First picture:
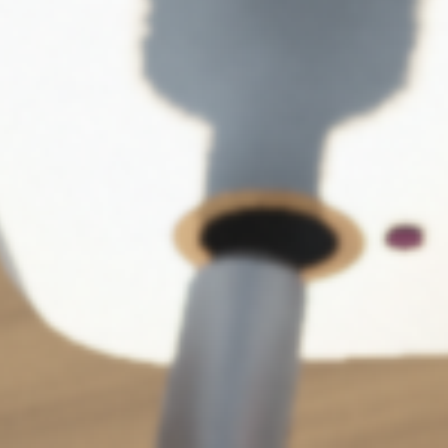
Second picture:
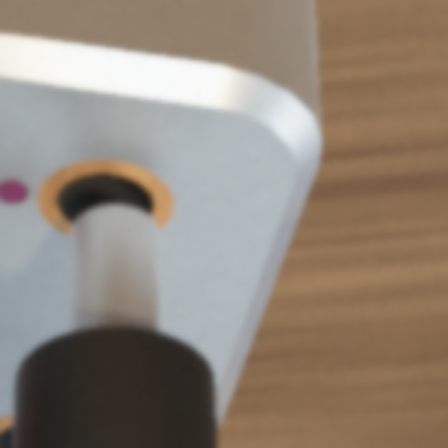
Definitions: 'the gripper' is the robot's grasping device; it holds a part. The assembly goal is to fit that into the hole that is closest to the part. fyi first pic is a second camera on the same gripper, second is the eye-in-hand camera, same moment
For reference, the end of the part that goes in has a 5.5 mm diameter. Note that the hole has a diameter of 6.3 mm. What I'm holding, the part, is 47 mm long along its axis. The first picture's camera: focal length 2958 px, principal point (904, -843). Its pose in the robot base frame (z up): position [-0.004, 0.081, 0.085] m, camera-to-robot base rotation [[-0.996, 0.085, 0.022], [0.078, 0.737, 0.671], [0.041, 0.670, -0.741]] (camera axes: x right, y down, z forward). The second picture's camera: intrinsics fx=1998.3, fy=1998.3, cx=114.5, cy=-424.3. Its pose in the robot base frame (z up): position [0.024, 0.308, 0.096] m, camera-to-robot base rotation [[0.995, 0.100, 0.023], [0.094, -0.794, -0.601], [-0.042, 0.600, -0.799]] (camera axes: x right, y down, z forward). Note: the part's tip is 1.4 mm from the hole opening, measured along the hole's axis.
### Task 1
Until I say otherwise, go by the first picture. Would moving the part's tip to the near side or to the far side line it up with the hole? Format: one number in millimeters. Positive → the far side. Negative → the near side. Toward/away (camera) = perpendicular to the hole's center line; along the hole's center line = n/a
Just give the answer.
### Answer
-0.3
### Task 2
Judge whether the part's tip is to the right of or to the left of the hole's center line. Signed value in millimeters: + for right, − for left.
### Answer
-0.6
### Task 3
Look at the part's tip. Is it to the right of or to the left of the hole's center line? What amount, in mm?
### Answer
0.6 mm left
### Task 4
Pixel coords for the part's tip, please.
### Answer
(251, 272)
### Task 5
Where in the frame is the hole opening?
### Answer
(269, 239)
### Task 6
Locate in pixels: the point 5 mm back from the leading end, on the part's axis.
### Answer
(232, 385)
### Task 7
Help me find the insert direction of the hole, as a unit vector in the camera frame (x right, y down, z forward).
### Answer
[-0.04, -0.67, 0.74]
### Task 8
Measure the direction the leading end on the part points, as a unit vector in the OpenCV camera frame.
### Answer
[0.00, -0.68, 0.74]
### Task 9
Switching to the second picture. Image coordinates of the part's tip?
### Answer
(115, 221)
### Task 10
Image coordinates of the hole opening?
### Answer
(105, 202)
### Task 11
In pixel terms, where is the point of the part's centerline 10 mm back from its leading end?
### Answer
(115, 367)
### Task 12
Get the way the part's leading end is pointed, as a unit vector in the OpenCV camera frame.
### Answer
[0.00, -0.60, 0.80]
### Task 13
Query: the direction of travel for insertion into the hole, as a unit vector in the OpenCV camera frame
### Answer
[0.04, -0.60, 0.80]
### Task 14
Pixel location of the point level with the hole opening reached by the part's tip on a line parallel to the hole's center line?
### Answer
(115, 202)
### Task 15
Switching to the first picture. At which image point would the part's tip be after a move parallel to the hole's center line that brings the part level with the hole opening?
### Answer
(255, 242)
